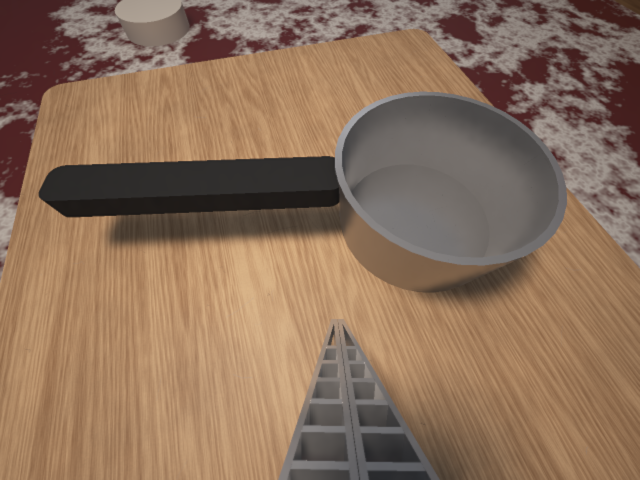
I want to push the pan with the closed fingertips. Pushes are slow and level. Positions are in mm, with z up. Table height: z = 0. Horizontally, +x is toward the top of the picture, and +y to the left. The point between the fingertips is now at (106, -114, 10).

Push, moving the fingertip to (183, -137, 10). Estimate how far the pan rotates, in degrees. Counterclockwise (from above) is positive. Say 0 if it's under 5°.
-24
